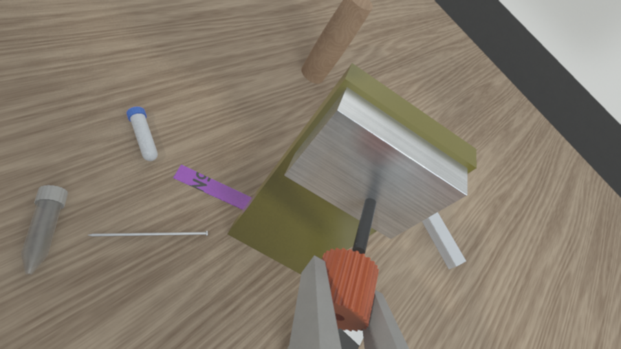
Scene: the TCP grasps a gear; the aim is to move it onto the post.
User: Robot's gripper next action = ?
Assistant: Move the gear 0.0022 m to the right and 0.0033 m away from the viewer. Then slide it straight on.
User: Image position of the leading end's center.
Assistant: (350, 264)
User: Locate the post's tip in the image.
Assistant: (358, 250)
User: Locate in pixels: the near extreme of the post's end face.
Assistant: (359, 247)
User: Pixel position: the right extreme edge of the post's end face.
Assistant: (365, 252)
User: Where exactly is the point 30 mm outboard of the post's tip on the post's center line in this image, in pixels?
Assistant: (343, 314)
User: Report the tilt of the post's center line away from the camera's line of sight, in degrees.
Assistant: 59
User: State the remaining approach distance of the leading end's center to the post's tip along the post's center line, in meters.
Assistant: 0.0098 m
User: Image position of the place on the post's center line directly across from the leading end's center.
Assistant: (354, 269)
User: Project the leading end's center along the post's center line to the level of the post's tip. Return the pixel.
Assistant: (354, 245)
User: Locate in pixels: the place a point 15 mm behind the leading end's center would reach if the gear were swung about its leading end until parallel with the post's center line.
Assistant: (341, 296)
